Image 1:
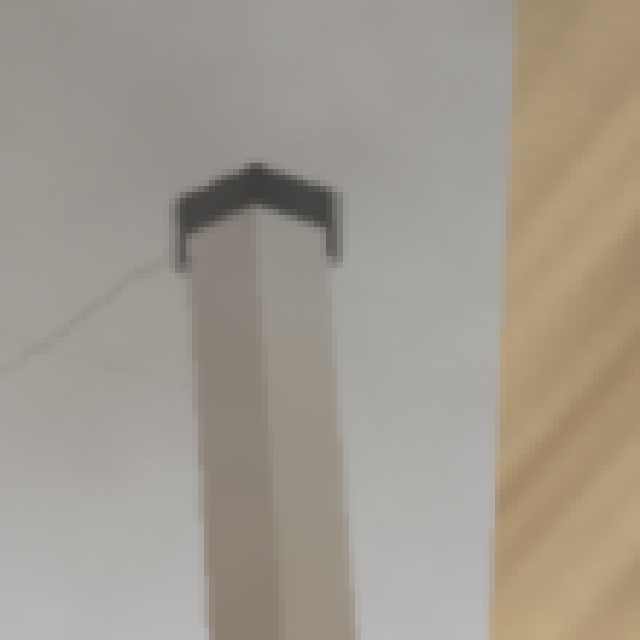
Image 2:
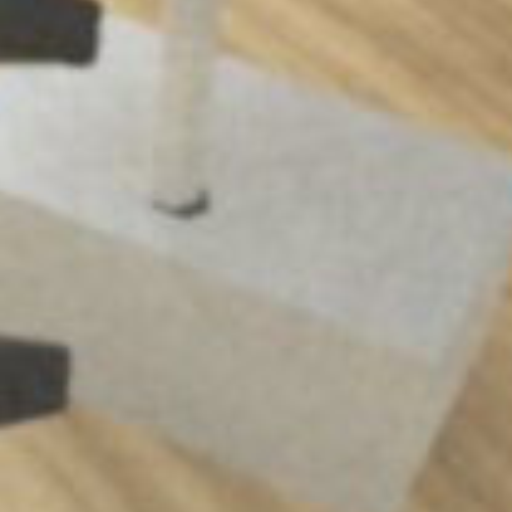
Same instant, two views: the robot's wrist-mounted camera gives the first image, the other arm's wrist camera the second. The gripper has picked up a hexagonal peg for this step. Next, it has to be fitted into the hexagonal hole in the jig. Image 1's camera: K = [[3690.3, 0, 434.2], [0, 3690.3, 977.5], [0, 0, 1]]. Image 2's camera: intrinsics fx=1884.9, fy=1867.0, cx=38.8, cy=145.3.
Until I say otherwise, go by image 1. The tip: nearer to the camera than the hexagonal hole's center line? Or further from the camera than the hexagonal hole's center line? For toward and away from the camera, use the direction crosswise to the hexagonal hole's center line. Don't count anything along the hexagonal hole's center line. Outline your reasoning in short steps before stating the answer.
Image 1: tip at x=257, y=259, hexagonal hole at x=257, y=232
Image 2: tip at x=171, y=190, hexagonal hole at x=181, y=196
Let g be the gap along the axis, d the offset away from image 1's camera, and s the offset to the right in image 1
s ≈ -0.1 mm
In image 1 it looks 1.3 mm out along the axis: 0.73 g + 0.68 d = 1.3
In image 2 it looks -1.5 mm across the axis (right is positive): -0.95 d - 0.3 s = -1.5
Solving: g = 0.3 mm, d = 1.6 mm
=> further

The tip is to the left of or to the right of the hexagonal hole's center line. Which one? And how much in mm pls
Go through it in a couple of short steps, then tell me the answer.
Tip at x=257, y=259, hexagonal hole at x=257, y=232
Gap along the axis ≈ 0.3 mm
Pushed straight in, it lands at x=257, y=254
Its miss has a component of 1.9 px to the left
Scale that way ≈ 19.71 px/mm
Offset = 1.9 / 19.71 = 0.1 mm
=> 0.1 mm left
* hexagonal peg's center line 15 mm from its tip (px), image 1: x=273, y=496
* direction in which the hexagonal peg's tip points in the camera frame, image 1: [-0.07, -0.87, 0.49]
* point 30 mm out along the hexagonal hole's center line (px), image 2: x=211, y=20
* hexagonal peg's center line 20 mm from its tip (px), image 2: x=185, y=74
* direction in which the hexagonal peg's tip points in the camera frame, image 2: [-0.05, 0.80, 0.60]
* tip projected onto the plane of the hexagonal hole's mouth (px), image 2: x=171, y=192

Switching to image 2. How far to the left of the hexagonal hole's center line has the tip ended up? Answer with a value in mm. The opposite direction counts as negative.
1.5

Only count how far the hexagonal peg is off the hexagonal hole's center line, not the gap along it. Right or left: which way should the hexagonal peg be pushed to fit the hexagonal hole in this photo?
It should be pushed to the right.

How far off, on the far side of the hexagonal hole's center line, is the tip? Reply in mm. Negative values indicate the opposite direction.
0.6

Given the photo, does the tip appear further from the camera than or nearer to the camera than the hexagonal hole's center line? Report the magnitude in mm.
0.6 mm further
